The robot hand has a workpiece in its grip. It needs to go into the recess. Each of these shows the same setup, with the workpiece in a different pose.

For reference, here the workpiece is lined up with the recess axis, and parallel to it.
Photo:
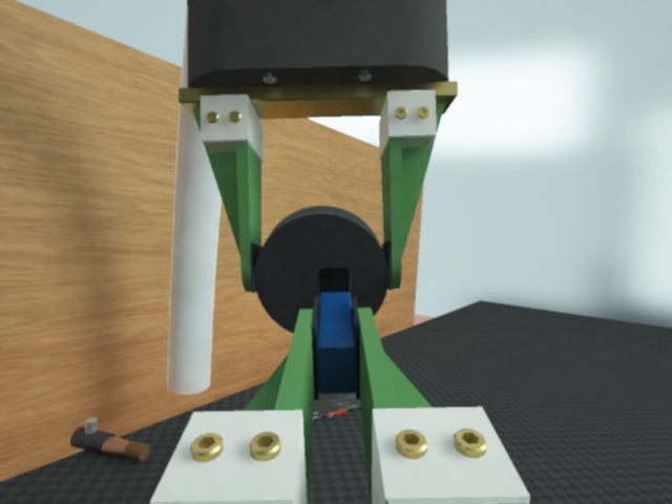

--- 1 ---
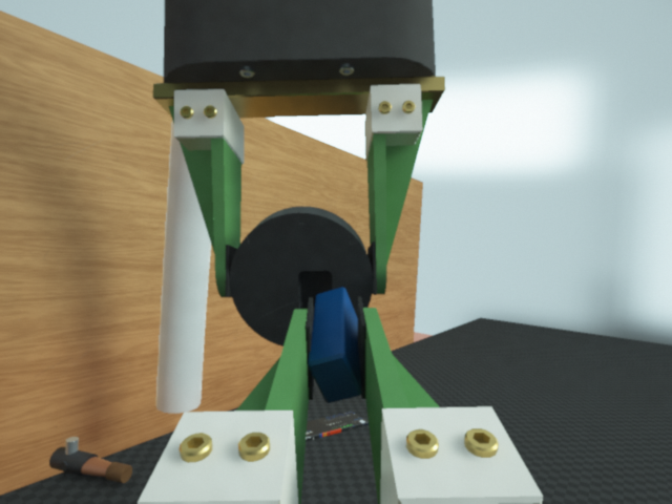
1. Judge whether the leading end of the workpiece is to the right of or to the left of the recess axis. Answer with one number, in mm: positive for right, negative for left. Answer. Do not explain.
+7.4
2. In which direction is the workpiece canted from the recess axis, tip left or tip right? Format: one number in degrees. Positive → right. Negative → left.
+1
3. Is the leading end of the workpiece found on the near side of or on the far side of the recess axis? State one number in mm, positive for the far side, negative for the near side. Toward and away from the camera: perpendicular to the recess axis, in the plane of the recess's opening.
+0.8
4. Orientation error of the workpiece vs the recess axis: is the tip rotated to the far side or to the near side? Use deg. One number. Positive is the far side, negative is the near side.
-11
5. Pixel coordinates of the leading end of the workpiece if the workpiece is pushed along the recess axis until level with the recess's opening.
(336, 296)
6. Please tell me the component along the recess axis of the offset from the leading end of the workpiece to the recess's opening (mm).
10.6 mm

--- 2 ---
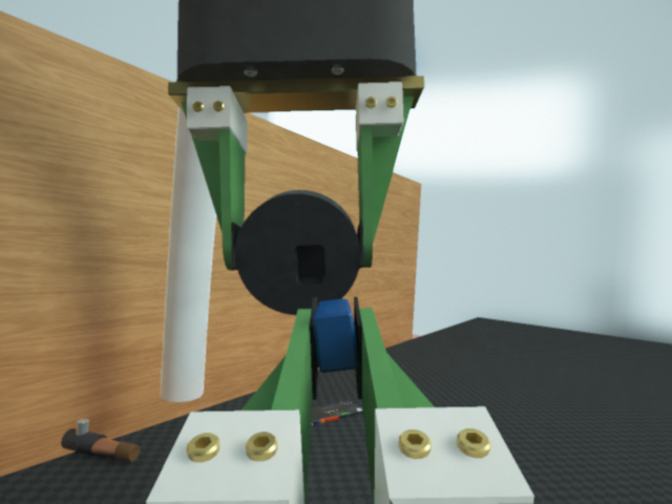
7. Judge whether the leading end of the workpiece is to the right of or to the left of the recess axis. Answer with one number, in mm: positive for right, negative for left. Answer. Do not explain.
+10.5
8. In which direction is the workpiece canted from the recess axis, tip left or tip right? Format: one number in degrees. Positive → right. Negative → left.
+2
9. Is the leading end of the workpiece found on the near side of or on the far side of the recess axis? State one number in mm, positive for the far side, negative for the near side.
+9.4
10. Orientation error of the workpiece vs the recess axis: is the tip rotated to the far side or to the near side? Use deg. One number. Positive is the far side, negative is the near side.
+15
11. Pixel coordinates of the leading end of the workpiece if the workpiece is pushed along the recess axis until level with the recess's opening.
(335, 289)
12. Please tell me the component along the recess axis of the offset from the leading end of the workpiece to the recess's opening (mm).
31.5 mm

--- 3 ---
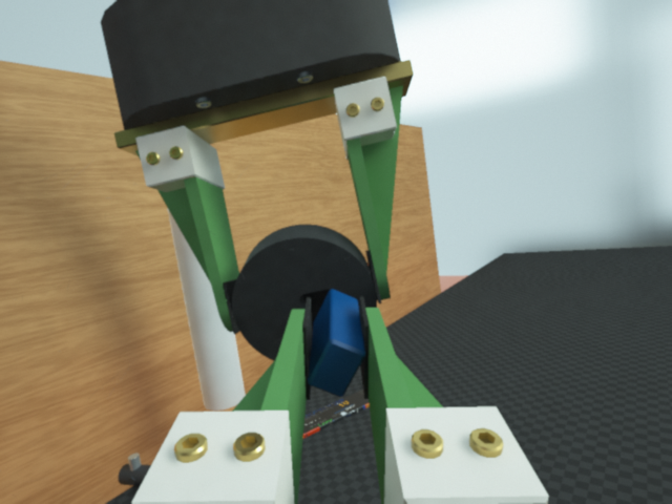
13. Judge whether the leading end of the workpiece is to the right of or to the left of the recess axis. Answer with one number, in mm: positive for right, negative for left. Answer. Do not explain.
+4.8
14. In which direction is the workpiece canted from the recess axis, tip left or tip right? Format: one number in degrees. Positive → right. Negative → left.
+1
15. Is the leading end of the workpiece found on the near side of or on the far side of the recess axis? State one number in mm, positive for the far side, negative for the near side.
-4.1
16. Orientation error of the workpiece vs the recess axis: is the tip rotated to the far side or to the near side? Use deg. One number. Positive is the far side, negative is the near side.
+3
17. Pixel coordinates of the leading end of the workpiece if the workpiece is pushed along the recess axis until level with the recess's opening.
(334, 301)
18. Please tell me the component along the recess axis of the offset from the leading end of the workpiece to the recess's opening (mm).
7.4 mm

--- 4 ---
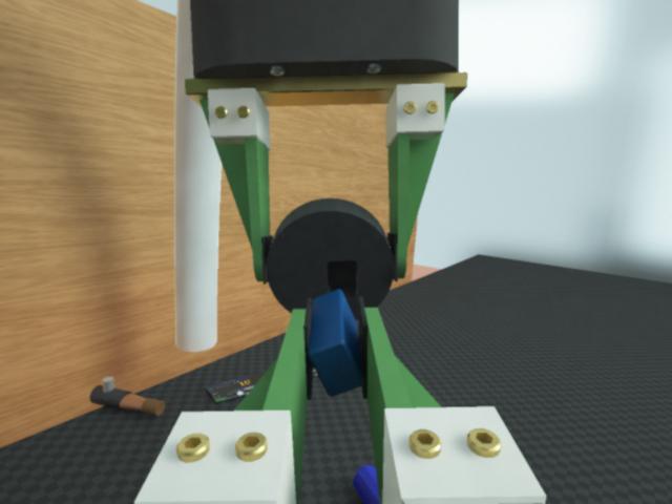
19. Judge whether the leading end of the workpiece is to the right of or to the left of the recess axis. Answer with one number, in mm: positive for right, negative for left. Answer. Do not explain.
-3.1
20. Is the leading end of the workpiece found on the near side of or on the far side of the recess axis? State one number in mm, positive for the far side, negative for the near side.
-3.2
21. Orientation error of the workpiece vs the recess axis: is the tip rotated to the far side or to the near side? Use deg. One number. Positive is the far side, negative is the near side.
+7
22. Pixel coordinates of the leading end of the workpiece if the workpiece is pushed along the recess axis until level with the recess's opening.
(334, 272)
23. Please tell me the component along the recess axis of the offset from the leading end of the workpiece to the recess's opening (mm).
27.8 mm

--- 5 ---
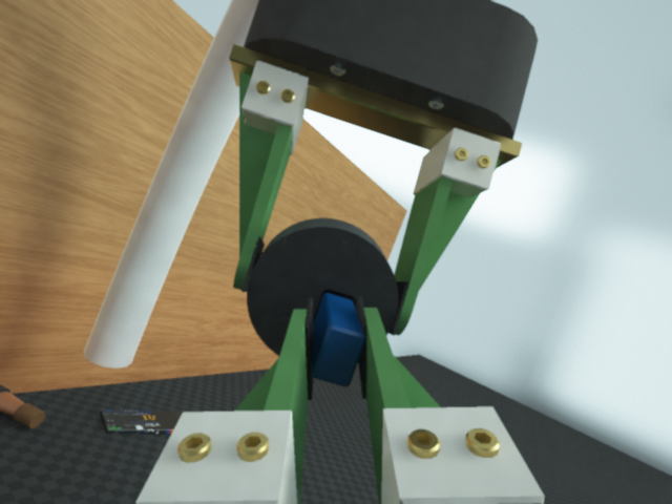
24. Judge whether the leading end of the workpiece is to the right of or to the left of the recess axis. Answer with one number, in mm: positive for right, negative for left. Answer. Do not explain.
-0.6
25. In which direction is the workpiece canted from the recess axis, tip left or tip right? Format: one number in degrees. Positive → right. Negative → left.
-3
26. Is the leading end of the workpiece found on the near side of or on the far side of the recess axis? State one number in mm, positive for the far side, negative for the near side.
-0.2
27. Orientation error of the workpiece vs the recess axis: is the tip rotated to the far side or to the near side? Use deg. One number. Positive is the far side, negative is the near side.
+6
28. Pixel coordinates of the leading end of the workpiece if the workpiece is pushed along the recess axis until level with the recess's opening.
(331, 314)
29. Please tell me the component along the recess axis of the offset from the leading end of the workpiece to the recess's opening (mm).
1.7 mm

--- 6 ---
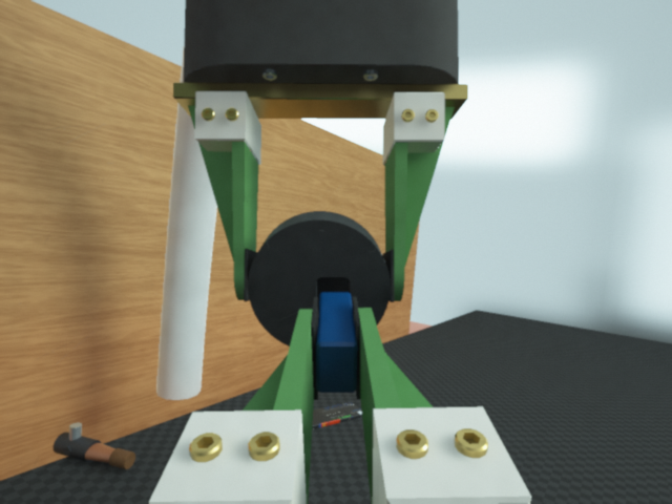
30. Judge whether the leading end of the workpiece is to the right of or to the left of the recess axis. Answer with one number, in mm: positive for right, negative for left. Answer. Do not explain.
+0.7
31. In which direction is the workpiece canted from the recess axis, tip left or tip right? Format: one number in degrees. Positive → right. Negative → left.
0
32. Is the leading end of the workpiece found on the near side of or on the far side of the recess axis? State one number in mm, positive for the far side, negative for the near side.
0.0
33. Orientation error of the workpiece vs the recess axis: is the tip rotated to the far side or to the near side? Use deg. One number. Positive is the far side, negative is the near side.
0
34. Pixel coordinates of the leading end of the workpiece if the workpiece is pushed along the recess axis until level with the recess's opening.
(334, 298)
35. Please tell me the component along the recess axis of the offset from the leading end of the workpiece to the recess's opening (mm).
10.8 mm

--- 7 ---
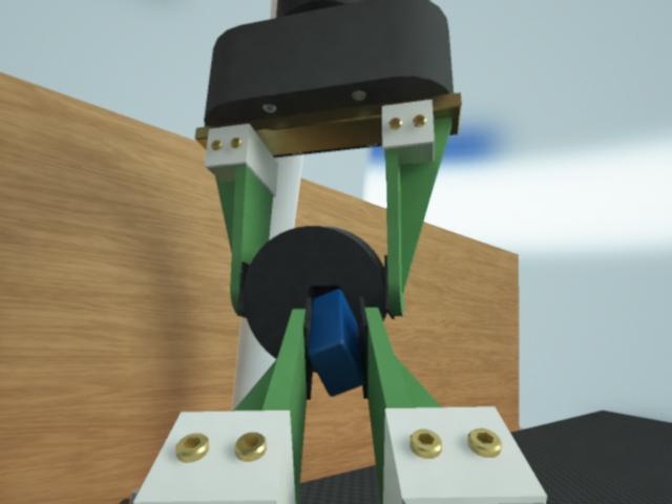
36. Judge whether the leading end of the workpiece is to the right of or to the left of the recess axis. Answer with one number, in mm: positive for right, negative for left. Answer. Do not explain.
+3.8
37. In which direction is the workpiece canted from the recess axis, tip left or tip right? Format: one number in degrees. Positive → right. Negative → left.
-13
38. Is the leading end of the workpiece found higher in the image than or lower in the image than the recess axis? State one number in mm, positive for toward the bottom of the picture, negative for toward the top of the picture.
0.0
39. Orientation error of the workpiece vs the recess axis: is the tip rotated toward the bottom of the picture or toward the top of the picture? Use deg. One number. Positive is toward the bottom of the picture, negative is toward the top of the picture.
-14
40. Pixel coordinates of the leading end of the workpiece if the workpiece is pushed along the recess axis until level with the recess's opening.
(336, 310)
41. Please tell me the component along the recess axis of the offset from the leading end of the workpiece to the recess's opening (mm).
2.5 mm
